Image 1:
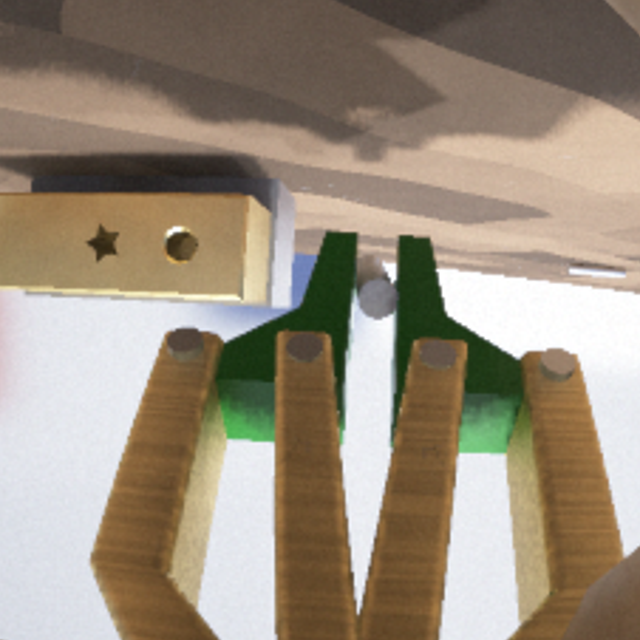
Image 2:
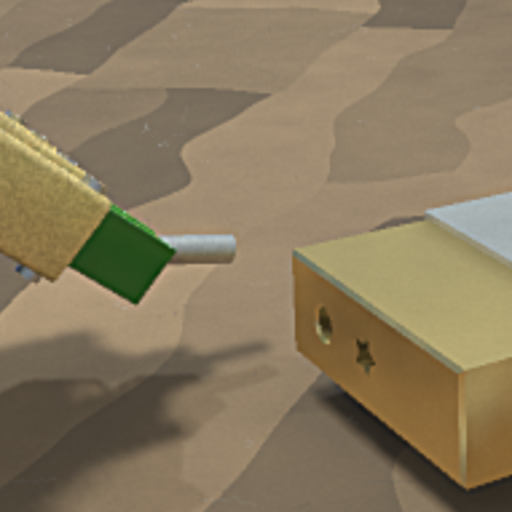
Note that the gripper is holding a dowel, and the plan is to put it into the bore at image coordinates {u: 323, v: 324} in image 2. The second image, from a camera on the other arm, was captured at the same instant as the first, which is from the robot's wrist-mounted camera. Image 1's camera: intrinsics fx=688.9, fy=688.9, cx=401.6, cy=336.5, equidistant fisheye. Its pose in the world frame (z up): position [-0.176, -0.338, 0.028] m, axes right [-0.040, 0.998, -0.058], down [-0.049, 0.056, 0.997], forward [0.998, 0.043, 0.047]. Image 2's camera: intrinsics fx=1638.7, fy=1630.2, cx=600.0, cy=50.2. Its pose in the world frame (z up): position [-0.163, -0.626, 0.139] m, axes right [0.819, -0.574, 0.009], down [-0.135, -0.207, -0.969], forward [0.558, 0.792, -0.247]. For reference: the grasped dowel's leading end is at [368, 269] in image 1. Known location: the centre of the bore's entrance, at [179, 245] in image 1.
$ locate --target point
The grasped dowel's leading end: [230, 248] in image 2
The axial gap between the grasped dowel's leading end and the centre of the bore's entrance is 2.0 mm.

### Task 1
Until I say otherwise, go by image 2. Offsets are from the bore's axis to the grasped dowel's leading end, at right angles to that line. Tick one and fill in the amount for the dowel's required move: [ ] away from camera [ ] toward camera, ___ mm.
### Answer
Toward camera, 32.4 mm

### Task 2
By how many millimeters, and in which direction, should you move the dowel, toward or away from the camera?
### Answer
32.4 mm toward the camera

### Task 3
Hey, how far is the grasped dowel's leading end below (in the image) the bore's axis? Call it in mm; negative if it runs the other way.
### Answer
-17.6
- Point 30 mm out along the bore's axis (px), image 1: [125, 229]
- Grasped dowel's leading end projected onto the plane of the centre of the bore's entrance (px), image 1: [368, 270]
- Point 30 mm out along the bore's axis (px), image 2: [160, 364]
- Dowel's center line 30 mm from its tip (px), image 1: [377, 295]
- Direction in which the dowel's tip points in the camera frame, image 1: [-0.09, -0.22, 0.97]
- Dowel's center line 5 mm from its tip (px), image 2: [205, 249]

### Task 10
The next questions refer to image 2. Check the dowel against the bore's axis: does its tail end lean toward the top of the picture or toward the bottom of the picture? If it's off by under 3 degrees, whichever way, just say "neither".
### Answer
Up

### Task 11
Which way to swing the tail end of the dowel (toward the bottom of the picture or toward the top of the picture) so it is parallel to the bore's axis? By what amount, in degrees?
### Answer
Down, 10 degrees
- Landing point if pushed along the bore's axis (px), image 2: [240, 246]
